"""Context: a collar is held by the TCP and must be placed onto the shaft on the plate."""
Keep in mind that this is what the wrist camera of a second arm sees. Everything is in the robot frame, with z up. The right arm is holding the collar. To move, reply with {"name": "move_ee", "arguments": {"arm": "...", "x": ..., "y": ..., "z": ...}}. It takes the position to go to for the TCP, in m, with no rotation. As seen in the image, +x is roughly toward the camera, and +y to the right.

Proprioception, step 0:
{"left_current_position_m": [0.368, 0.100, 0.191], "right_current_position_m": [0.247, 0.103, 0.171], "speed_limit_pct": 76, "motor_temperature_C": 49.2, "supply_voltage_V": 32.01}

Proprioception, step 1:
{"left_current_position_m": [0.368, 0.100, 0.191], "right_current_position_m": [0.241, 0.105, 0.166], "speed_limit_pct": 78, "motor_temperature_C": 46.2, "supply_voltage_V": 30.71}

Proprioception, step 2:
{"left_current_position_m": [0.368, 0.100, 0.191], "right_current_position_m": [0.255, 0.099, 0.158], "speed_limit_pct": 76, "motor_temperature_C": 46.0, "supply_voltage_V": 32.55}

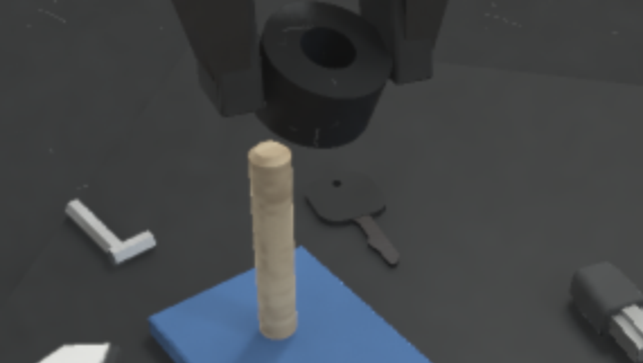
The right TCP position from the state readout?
[0.255, 0.099, 0.158]

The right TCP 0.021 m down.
{"name": "move_ee", "arguments": {"arm": "right", "x": 0.255, "y": 0.099, "z": 0.137}}

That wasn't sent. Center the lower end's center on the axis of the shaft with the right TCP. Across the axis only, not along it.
{"name": "move_ee", "arguments": {"arm": "right", "x": 0.222, "y": 0.090, "z": 0.158}}
